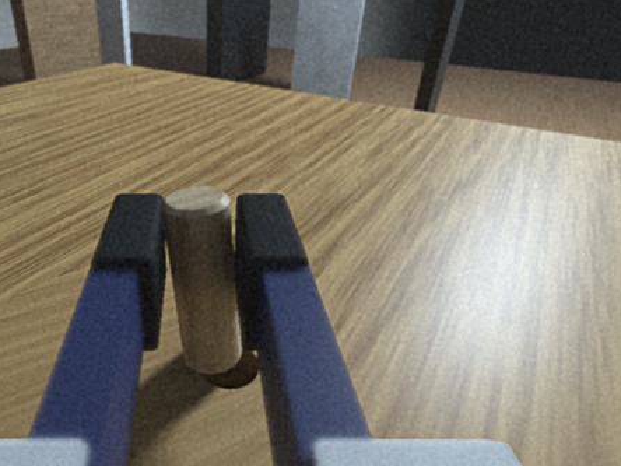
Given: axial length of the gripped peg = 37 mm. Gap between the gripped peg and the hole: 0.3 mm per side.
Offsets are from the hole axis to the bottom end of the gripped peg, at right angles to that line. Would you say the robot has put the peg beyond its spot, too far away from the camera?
Yes
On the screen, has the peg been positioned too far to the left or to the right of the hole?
It has been positioned too far to the left.
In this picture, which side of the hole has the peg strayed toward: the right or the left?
It has strayed toward the left.
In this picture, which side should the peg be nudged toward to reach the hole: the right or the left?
It should be nudged toward the right.
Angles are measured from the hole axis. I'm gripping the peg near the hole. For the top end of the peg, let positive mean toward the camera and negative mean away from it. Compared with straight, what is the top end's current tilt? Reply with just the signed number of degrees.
-3.4
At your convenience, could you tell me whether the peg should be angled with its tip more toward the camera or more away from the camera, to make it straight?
Away
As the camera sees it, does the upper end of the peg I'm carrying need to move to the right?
Yes
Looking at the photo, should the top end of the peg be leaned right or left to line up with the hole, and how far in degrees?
Right, 5.9°
